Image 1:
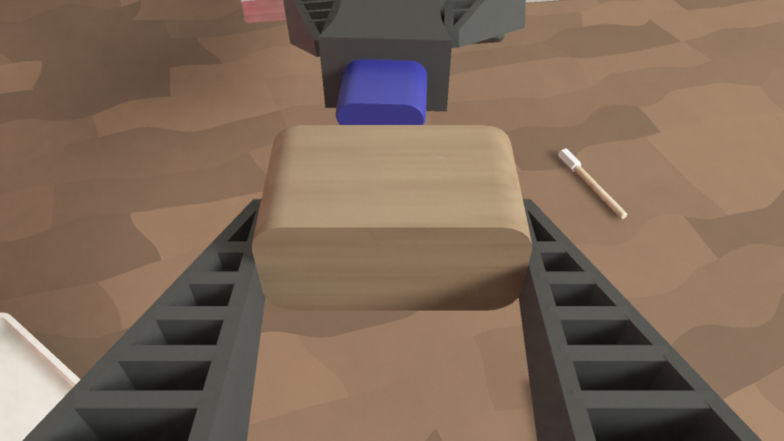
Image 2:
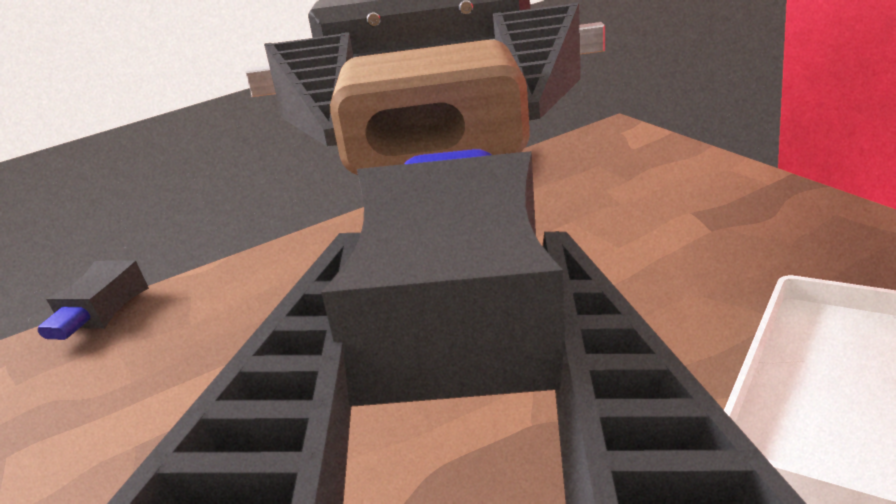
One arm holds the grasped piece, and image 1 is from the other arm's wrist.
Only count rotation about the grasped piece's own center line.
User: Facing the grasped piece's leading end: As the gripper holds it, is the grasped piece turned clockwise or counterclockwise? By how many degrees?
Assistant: 6° clockwise
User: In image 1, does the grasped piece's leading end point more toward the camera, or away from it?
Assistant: Toward
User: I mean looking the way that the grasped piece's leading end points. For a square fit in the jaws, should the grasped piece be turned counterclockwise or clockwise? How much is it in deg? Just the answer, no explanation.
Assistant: 6° clockwise
